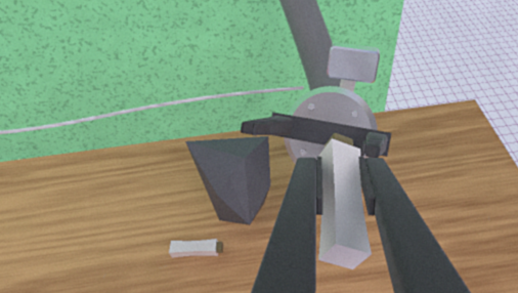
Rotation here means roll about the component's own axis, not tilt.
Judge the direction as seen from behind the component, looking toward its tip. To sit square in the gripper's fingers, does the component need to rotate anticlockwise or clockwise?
anticlockwise
